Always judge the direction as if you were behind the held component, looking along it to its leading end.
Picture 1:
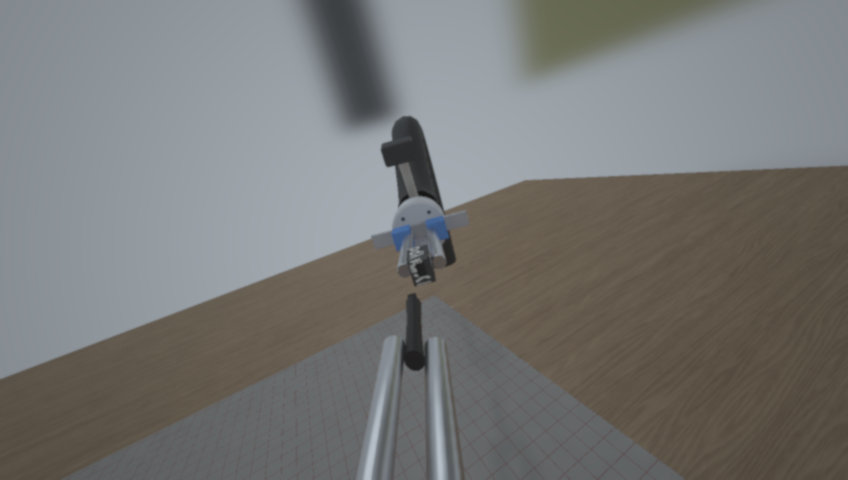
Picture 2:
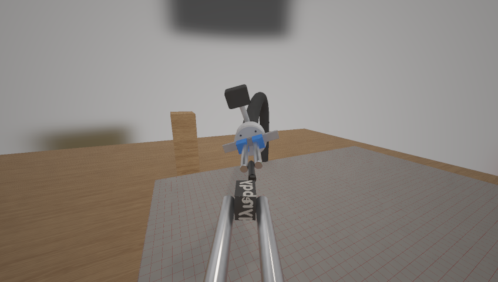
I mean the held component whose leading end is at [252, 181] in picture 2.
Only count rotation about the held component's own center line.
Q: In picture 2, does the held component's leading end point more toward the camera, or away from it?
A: Toward
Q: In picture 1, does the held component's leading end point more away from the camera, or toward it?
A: Away
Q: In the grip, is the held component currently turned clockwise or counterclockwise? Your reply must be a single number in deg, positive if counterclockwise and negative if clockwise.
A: 18
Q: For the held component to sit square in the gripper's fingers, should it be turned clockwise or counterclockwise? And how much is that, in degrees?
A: Clockwise, 18 deg
